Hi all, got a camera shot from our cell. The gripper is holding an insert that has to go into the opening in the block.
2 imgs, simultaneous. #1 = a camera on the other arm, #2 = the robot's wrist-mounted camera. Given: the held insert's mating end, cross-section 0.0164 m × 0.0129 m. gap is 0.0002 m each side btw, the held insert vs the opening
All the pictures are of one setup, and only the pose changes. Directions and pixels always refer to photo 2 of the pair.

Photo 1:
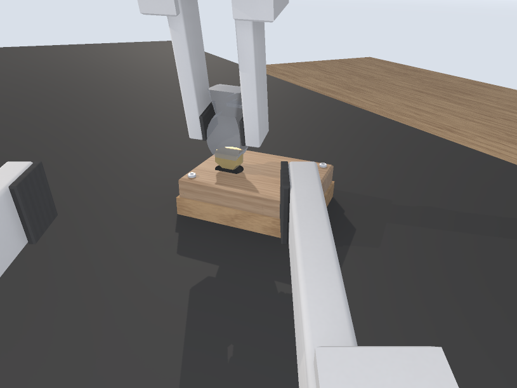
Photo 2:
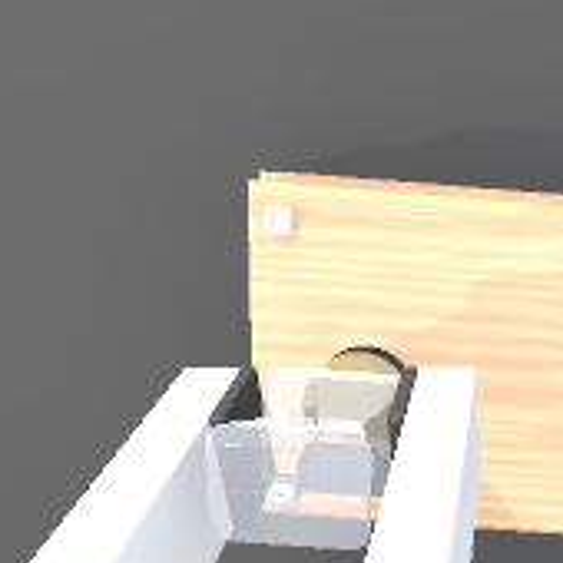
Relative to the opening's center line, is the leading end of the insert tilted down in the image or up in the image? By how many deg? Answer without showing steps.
0.0°
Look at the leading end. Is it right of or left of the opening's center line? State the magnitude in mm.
left, 0.1 mm
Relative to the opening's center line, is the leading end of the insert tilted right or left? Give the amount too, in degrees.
0.0°
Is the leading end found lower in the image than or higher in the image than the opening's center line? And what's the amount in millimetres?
higher, 0.1 mm
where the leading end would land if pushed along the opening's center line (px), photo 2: [366, 393]

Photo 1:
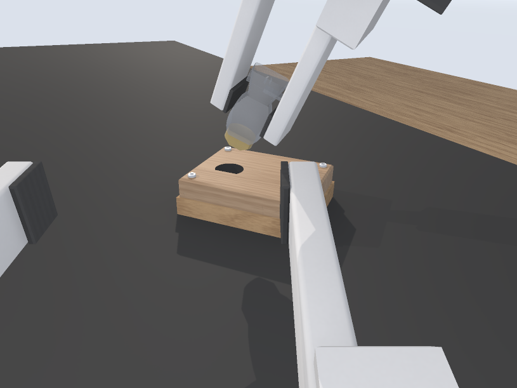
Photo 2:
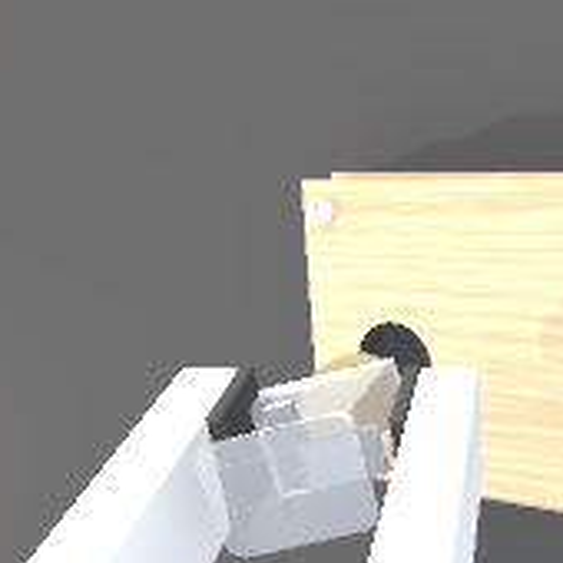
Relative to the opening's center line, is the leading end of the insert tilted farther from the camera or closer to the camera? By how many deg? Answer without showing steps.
farther, 24.3°
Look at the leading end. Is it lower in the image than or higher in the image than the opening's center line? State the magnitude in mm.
lower, 3.1 mm
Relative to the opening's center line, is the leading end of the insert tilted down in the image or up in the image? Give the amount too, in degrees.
up, 9.1°
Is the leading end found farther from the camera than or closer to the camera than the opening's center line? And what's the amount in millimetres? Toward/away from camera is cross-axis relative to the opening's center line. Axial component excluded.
closer, 3.9 mm
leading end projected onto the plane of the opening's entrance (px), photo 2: [415, 377]

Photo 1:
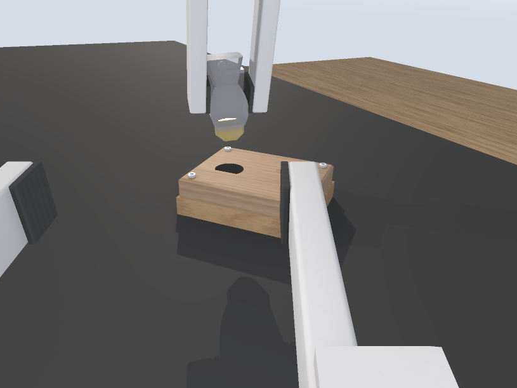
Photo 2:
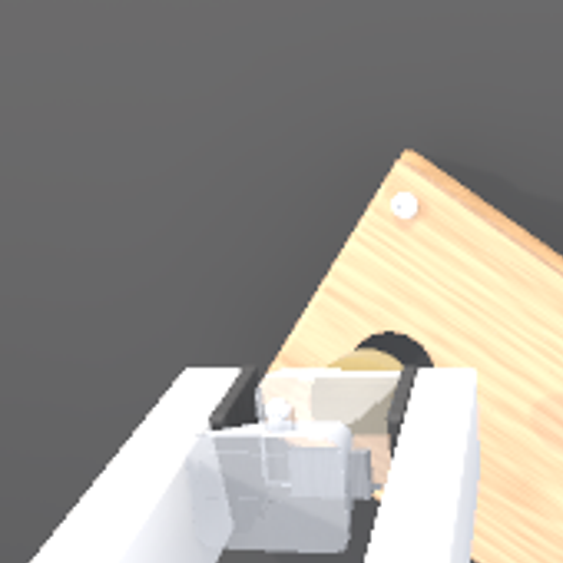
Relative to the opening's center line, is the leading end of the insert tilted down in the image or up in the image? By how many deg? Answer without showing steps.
up, 1.6°
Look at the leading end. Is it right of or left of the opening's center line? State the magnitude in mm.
right, 0.9 mm
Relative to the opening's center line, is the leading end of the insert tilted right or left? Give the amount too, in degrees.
right, 4.8°
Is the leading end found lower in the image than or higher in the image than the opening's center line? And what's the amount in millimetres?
higher, 1.5 mm
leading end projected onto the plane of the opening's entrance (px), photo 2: [395, 368]

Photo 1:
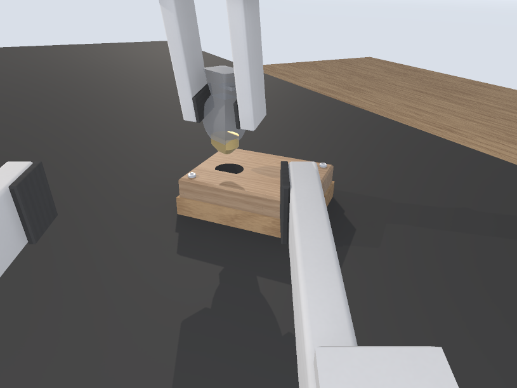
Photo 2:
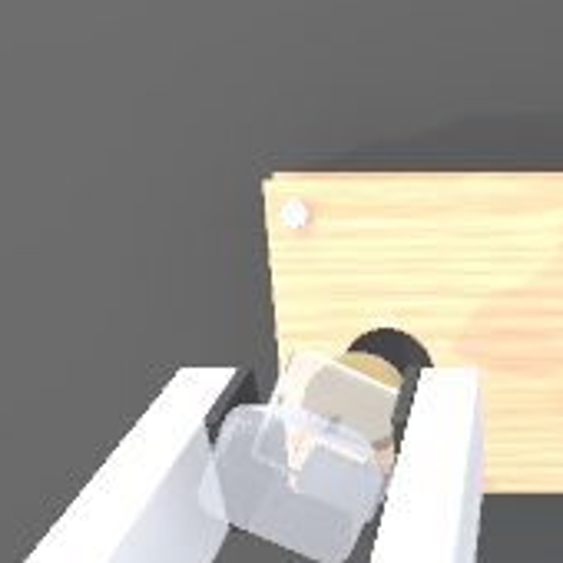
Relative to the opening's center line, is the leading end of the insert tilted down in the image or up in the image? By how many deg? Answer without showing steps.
0.0°
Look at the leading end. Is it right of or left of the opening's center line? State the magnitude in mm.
left, 2.1 mm
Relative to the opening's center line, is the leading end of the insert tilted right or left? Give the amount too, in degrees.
0.0°
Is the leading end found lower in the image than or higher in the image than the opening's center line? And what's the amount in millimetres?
lower, 1.3 mm
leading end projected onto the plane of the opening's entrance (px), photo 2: [377, 381]
